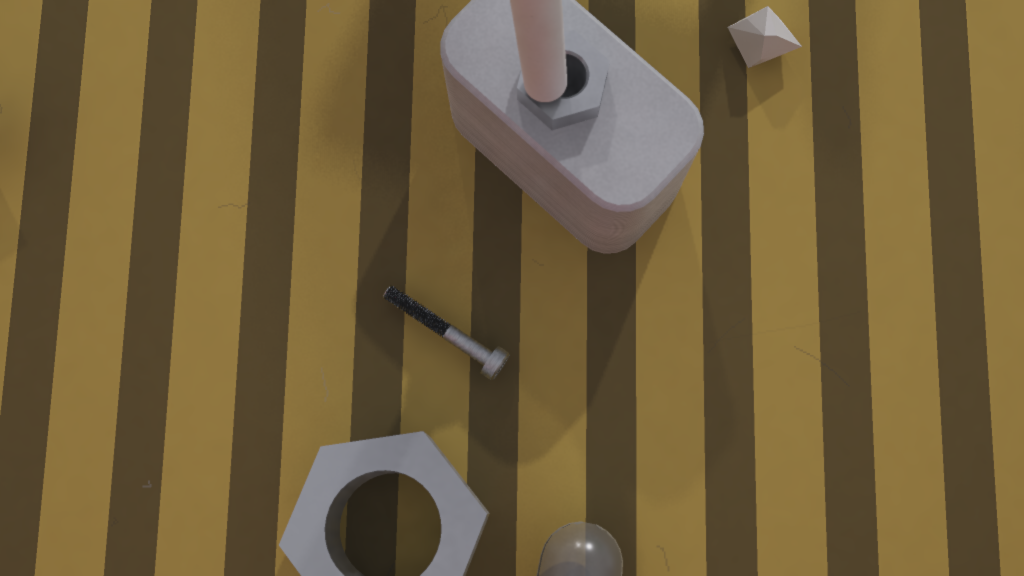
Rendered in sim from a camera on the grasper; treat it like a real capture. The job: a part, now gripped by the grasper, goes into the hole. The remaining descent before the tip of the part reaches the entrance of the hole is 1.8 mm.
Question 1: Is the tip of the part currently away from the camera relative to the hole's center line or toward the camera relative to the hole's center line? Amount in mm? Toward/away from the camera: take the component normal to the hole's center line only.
Toward, 2.5 mm

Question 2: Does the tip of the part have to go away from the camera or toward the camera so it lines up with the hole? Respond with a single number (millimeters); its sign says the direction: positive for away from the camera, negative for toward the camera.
2.5

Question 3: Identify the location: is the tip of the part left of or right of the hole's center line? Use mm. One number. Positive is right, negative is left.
-3.5

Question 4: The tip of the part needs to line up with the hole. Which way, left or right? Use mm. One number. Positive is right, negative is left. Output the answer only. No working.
3.5

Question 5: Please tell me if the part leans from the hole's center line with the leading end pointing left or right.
Right

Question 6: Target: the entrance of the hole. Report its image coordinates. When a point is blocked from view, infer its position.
(563, 74)

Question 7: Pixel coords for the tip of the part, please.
(545, 81)

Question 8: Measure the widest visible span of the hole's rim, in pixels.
46 px

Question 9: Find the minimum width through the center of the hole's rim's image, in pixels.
44 px

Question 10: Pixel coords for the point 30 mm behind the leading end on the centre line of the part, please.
(538, 18)

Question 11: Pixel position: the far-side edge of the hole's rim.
(565, 52)

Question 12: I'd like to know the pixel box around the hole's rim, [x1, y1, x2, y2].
[540, 52, 586, 96]

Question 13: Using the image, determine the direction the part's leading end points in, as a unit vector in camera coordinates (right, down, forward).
[0.07, 0.19, 0.98]

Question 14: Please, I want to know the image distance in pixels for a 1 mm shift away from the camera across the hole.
4.7

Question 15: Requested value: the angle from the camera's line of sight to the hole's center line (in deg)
21.6°

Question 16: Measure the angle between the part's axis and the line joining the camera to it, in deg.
21.5°

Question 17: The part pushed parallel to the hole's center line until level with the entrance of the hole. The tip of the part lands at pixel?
(545, 84)

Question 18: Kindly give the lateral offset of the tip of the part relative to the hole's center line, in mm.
4.3 mm
